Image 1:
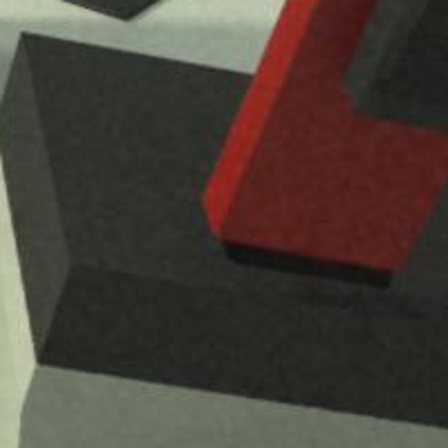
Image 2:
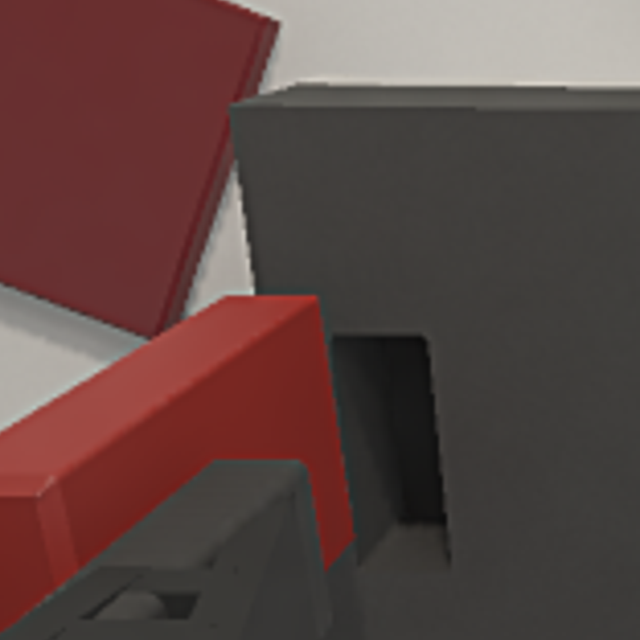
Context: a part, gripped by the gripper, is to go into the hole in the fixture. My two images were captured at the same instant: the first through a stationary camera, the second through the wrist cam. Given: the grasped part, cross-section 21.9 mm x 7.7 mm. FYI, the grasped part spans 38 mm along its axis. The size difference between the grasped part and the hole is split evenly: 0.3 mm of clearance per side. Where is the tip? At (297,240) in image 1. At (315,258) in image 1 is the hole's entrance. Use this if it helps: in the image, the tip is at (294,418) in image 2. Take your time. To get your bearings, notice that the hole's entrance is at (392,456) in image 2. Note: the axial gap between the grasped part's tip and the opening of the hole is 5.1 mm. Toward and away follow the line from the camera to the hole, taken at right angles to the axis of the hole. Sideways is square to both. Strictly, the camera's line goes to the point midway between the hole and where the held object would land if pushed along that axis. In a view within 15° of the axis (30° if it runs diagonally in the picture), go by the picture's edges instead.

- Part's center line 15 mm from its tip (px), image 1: (352,123)
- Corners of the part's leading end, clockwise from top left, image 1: (204,207), (376,240), (391,273), (215,240)
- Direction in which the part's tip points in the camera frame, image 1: [-0.23, 0.74, 0.63]
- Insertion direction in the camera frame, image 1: [-0.21, 0.76, 0.62]
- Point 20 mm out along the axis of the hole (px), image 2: (300,554)
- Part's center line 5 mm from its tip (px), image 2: (268,440)
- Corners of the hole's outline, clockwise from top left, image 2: (328,333), (427,334), (452,573), (358,572)
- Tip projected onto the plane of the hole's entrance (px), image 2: (318,397)
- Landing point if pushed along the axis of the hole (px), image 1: (281,278)
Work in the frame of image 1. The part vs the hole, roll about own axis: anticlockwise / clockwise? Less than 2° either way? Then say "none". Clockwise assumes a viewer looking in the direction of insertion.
none
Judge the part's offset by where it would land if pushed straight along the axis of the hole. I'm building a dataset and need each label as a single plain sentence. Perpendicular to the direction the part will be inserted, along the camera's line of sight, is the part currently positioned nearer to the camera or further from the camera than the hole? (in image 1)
It is positioned nearer to the camera.
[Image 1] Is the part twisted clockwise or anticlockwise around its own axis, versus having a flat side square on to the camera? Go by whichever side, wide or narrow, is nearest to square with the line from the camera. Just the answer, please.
Anticlockwise
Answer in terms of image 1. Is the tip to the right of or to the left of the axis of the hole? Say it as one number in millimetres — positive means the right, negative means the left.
-2.6
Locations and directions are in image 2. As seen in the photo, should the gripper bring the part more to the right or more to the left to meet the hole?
It should bring it more to the right.
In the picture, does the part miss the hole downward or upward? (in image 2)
It misses upward in the picture.
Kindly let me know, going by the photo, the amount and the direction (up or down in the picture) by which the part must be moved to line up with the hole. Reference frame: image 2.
Down, 5.5 mm
